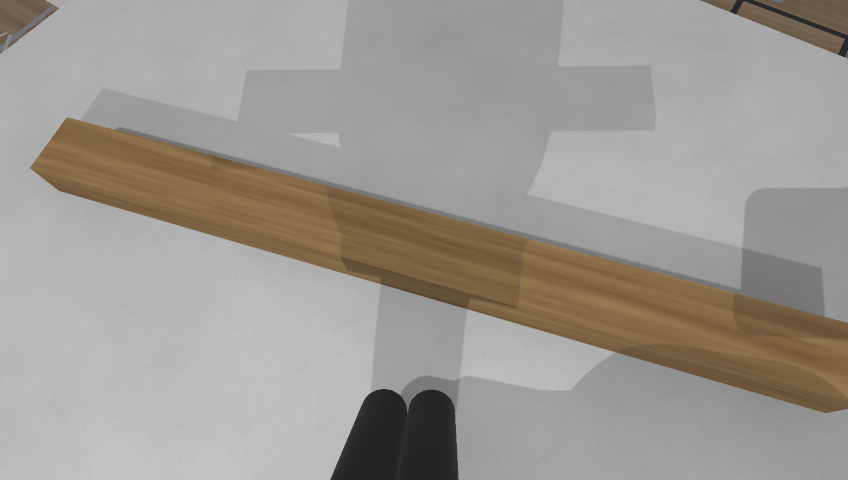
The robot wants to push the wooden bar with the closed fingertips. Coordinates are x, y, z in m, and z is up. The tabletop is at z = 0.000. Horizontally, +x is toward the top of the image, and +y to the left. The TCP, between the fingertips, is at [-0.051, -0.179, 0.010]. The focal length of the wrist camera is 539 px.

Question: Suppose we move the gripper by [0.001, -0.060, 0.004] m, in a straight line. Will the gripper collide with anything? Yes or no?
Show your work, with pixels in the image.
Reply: Path of the gripper's tip: [408, 426] to [628, 421]
Height above the table: 0.010 m to 0.015 m
Nothing is in the way.
Answer: No
